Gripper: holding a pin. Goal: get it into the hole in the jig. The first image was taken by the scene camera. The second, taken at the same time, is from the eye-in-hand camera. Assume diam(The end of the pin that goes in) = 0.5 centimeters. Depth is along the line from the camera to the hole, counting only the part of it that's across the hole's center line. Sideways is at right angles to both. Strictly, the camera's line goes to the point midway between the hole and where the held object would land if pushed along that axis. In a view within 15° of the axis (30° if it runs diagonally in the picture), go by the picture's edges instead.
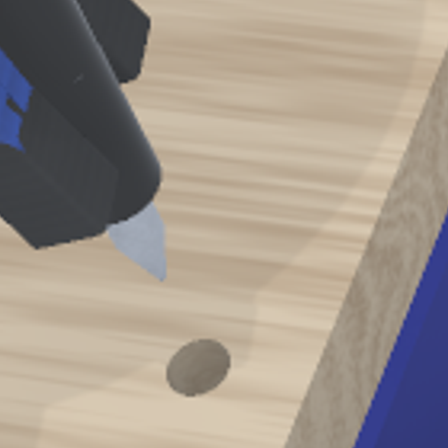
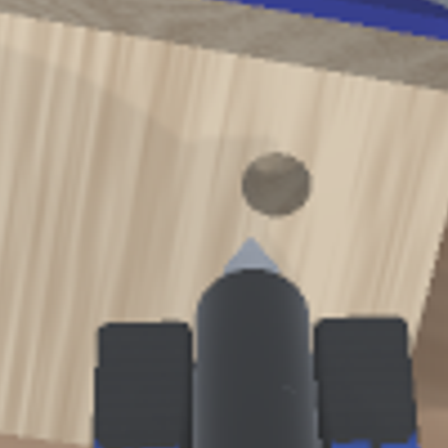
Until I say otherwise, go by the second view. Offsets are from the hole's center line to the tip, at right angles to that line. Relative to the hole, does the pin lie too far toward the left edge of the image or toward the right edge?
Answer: It lies too far toward the left edge.

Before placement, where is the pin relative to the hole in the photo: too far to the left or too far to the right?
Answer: It's too far to the left.

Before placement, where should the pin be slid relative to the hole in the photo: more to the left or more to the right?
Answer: It should be slid more to the right.

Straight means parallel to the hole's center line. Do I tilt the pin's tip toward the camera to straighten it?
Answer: Yes.

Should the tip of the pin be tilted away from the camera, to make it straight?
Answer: No

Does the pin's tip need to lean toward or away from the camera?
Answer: It needs to lean toward the camera.
